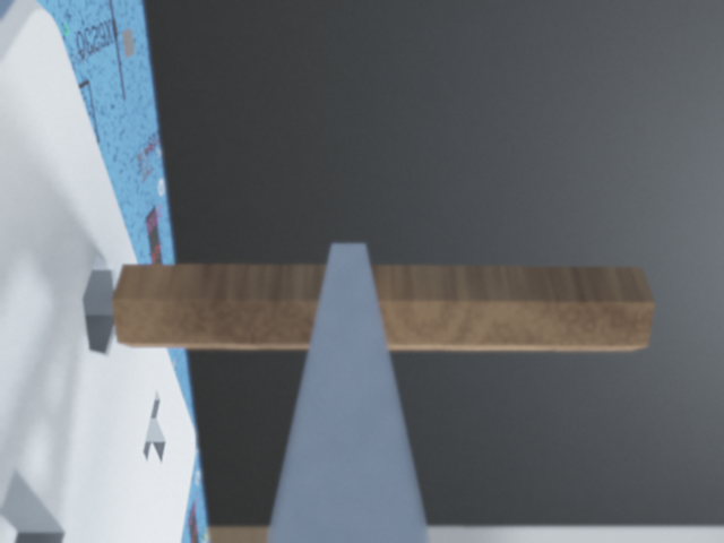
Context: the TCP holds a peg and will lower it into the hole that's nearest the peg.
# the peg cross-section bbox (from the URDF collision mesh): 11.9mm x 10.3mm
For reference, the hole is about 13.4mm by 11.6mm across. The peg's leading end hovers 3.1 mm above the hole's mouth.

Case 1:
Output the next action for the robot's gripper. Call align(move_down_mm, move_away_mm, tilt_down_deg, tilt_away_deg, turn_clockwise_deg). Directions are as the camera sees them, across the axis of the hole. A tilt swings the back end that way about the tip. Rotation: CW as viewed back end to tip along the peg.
align(0.1, -0.1, 0, 0, 0)
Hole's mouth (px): (102, 307)
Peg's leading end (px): (126, 306)
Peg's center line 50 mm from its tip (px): (507, 308)
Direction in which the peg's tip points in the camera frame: [-1.00, -0.01, -0.01]
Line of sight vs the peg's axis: 72 deg
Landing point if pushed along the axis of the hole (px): (103, 306)
